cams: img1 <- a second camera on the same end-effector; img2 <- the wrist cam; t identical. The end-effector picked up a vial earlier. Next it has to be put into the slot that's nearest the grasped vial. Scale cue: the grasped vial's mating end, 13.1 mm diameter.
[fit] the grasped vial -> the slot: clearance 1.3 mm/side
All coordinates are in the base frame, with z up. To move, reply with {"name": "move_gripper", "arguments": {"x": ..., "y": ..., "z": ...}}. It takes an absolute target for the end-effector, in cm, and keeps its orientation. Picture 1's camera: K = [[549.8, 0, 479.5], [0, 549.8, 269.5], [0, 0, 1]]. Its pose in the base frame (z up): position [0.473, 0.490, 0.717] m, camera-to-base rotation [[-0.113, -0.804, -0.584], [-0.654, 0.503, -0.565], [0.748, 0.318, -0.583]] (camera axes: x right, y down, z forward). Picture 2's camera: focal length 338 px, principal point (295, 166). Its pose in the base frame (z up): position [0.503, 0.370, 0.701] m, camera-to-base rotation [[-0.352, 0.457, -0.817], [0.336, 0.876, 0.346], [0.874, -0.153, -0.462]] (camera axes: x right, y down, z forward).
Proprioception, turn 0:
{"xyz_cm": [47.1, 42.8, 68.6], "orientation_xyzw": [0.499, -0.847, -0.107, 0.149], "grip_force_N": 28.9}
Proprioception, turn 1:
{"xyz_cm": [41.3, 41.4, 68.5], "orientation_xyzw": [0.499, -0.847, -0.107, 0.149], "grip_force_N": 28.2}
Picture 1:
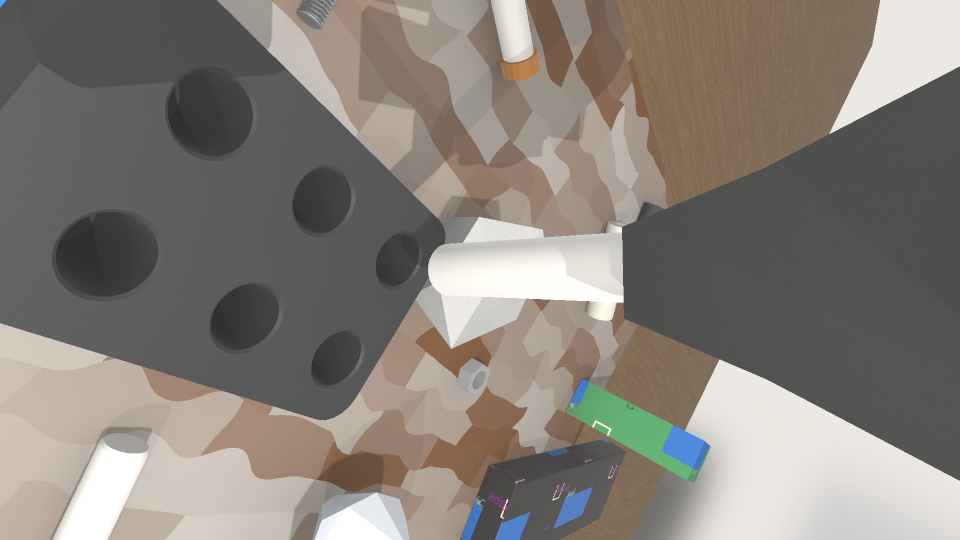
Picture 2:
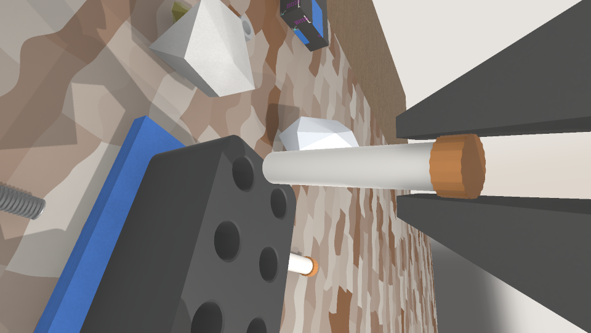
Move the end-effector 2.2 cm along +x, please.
{"name": "move_gripper", "arguments": {"x": 43.5, "y": 41.4, "z": 68.5}}

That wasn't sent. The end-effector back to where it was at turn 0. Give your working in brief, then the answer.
Now at [41.3, 41.4, 68.5]
Move by [5.8, 1.4, 0.1]
x: 41.3 + 5.8 = 47.1
y: 41.4 + 1.4 = 42.8
z: 68.5 + 0.1 = 68.6
Final answer: {"name": "move_gripper", "arguments": {"x": 47.1, "y": 42.8, "z": 68.6}}

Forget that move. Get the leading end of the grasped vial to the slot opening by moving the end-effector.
{"name": "move_gripper", "arguments": {"x": 41.0, "y": 41.5, "z": 66.8}}
